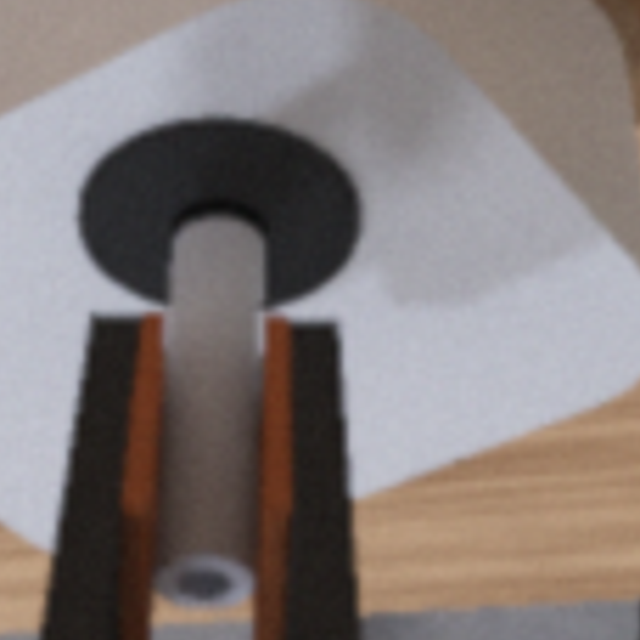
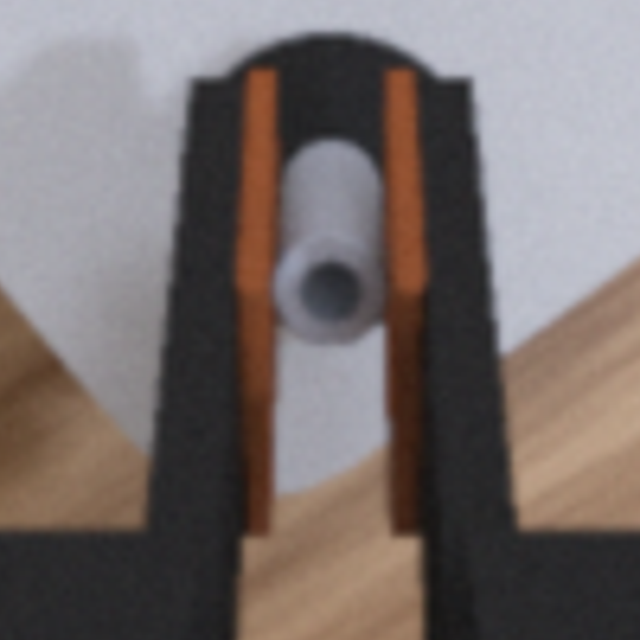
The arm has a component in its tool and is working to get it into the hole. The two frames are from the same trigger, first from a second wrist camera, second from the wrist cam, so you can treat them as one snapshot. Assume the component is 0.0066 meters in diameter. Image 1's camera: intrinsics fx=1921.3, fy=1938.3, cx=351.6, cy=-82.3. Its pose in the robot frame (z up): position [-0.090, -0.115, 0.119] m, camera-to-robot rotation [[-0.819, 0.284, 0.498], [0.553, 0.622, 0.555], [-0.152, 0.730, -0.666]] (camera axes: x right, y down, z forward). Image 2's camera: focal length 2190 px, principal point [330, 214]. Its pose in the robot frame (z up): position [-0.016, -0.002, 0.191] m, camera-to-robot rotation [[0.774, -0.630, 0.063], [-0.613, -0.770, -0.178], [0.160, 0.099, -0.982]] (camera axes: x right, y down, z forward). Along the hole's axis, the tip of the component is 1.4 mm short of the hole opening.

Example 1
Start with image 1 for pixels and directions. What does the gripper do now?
It's lined up and straight, so push it straight in.
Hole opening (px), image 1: [219, 230]
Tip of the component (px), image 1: [218, 247]
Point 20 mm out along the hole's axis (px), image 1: [209, 467]
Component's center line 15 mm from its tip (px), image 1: [211, 422]
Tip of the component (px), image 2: [330, 188]
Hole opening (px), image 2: [330, 187]
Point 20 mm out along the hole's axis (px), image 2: [330, 258]
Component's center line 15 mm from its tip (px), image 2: [330, 241]
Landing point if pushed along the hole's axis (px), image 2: [331, 184]
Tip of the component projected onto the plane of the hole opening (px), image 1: [219, 232]
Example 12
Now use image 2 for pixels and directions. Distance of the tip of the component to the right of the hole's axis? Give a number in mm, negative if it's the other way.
0.0
